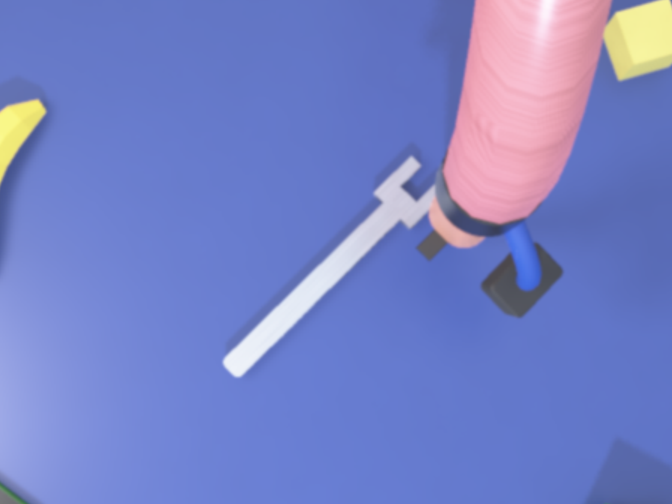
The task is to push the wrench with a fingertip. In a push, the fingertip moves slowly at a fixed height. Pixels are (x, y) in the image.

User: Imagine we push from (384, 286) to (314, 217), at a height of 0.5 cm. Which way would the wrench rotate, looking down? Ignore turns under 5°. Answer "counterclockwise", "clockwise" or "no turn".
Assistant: counterclockwise
